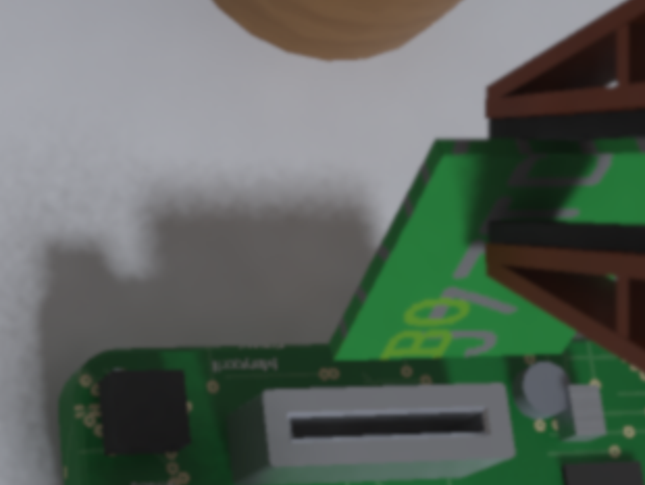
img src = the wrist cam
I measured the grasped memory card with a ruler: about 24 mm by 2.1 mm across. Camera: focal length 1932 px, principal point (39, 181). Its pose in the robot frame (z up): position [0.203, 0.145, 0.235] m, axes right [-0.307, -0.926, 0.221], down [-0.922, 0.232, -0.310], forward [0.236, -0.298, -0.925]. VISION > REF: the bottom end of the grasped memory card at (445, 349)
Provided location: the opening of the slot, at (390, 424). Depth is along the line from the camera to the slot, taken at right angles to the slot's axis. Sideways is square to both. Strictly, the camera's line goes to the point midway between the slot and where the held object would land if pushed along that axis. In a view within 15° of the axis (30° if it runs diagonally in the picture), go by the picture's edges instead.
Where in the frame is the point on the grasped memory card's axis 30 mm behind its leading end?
(560, 160)
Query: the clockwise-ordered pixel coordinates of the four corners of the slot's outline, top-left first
(291, 416), (483, 410), (486, 431), (293, 438)
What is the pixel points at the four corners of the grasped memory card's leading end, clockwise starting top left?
(328, 343), (554, 336), (560, 354), (333, 361)
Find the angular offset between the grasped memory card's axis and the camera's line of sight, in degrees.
39°
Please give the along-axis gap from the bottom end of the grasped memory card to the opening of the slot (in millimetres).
38.4 mm
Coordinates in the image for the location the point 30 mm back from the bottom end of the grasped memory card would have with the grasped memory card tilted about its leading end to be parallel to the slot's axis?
(593, 267)
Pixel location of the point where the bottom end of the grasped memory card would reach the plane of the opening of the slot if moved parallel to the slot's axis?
(309, 424)
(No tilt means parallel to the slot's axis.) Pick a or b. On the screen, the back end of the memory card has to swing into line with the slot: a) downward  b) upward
a
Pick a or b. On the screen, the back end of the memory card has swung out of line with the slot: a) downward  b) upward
b
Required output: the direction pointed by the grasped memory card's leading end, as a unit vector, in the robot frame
[-0.33, 0.07, -0.94]
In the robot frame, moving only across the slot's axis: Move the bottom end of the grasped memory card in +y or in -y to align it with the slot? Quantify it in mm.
-y, 9.8 mm
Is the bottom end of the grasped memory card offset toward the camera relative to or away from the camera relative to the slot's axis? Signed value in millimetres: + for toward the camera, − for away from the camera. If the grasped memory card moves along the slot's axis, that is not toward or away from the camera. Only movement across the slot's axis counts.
9.2
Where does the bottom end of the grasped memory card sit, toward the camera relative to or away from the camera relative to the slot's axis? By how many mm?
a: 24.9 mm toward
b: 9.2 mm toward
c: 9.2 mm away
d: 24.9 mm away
b
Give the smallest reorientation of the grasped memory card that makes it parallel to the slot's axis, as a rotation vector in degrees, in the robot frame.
[-4, -19, 0]
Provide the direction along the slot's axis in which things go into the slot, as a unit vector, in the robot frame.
[0.00, 0.00, -1.00]
